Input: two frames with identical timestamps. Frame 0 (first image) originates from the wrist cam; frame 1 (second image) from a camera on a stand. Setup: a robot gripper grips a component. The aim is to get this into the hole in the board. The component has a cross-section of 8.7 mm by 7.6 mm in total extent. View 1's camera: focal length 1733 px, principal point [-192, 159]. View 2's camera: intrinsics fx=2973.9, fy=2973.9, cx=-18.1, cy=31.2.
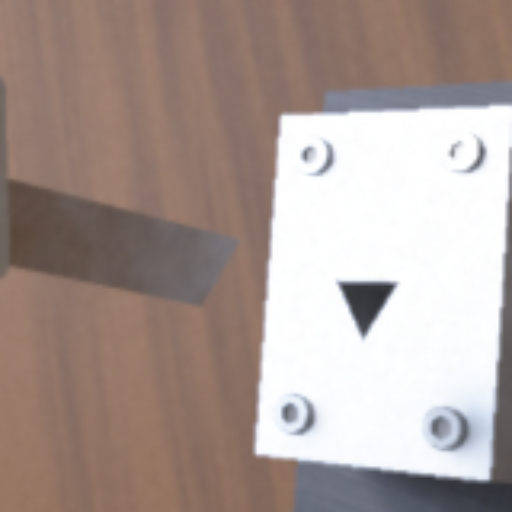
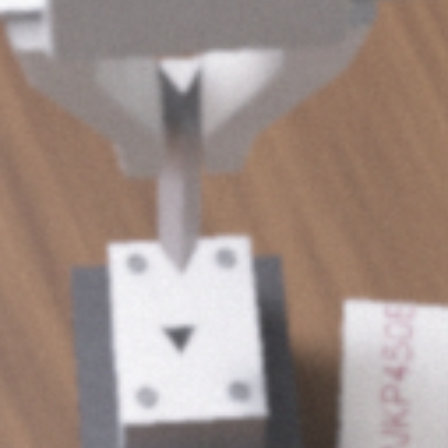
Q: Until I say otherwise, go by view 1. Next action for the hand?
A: It's lined up and straight, so slide it straight in.
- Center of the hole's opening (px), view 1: [365, 300]
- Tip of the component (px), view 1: [205, 261]
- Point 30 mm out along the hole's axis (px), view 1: [231, 268]
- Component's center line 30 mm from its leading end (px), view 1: [34, 220]
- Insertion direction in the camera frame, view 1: [0.72, 0.18, 0.67]
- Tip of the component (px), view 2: [180, 257]
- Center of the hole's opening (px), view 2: [179, 335]
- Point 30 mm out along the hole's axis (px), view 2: [180, 269]
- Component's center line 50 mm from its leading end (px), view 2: [181, 133]
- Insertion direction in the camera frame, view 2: [0.05, 0.55, 0.83]
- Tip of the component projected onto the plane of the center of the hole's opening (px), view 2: [179, 335]
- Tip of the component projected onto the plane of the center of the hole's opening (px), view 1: [365, 300]
